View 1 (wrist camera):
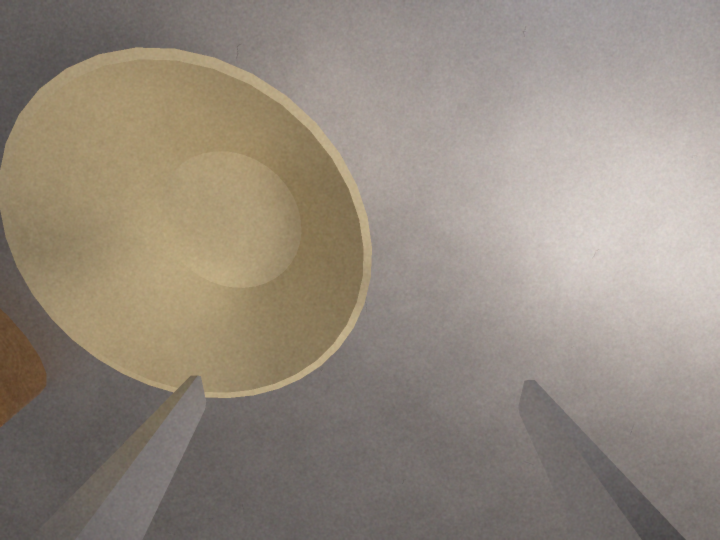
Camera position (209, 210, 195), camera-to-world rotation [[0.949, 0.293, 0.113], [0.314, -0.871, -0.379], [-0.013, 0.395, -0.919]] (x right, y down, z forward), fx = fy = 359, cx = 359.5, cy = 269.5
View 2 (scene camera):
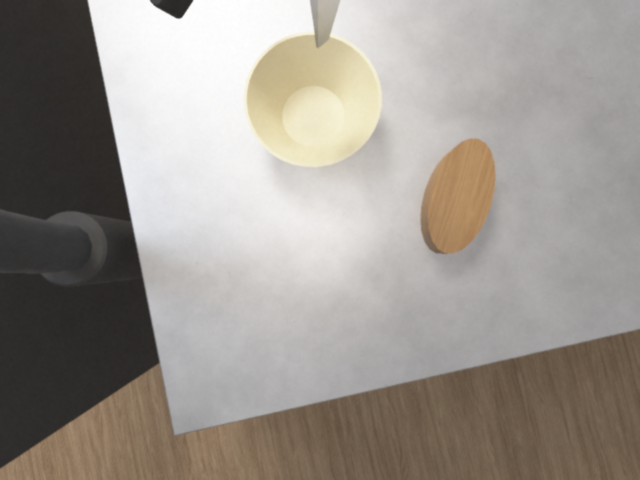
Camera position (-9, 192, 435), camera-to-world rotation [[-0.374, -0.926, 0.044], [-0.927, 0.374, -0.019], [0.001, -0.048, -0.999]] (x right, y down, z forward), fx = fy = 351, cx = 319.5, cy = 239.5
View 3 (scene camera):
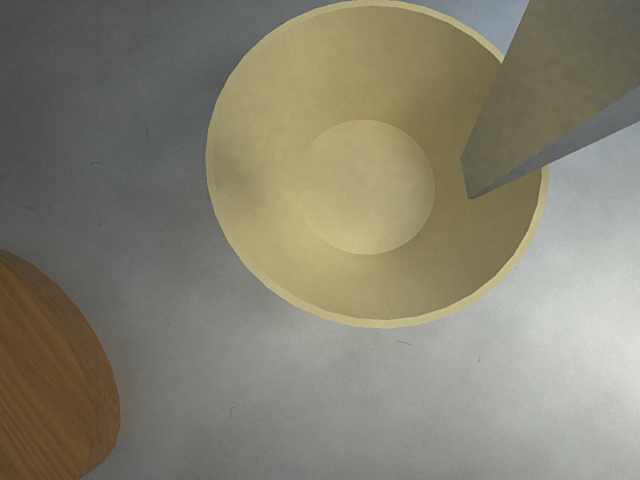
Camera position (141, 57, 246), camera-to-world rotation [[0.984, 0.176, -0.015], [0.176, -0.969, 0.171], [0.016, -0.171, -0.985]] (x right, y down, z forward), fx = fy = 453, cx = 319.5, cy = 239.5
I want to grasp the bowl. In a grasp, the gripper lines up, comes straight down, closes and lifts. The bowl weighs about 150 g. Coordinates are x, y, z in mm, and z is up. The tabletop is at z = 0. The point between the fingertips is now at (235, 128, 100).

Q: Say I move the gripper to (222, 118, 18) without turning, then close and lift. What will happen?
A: It swings in the fingers, since they grip too far from its center of mass.
